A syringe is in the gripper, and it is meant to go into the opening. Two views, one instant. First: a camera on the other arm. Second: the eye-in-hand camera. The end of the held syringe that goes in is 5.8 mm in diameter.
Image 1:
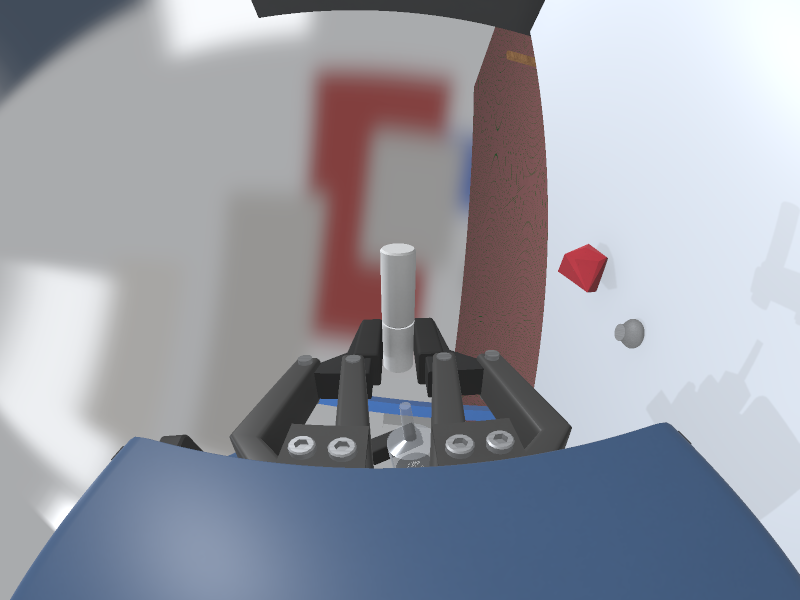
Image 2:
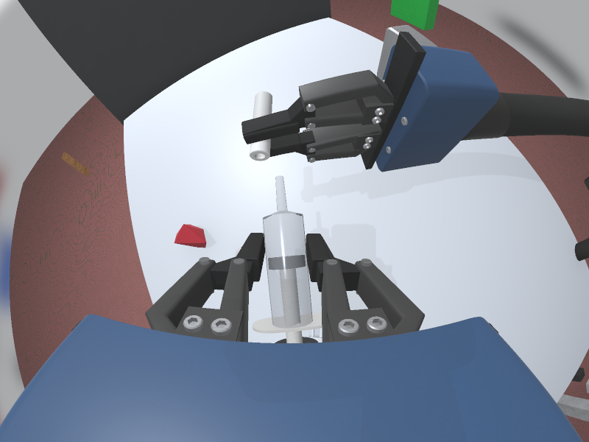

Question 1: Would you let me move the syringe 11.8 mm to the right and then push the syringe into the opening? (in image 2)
Not yet. That move goes the wrong way. Swing the syringe's tail end 5 degrees to the left and 7 degrees toward the viewer, pivoting on its tip. Move the syringe 11.8 mm to the left. Then push it straight in.
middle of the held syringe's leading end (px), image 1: (404,405)
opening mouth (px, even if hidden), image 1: (398,363)
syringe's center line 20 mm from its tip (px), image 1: (410,436)
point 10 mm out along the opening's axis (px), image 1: (398,381)
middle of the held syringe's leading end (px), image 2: (279,176)
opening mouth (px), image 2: (259,156)
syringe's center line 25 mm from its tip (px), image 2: (283,220)
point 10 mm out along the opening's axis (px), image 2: (259,171)
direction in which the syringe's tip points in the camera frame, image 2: [-0.09, -0.99, 0.12]
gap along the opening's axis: 13.3 mm
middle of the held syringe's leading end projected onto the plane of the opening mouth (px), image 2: (279,156)
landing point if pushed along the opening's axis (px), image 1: (405,382)
